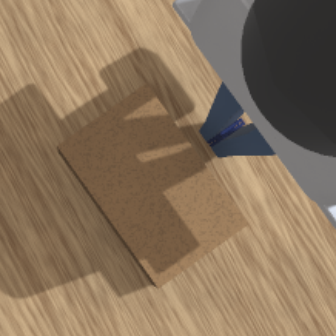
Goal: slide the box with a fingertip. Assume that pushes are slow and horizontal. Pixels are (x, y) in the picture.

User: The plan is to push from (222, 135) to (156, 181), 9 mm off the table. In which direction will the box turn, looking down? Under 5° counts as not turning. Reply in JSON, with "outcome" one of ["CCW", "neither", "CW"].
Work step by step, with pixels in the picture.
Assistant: In the picture, it goes mostly left.
The center of mass is at (149, 186).
The push's line passes through the center of mass.
Pushing left, through the center of mass, slides it with almost no turn.
Answer: {"outcome": "neither"}
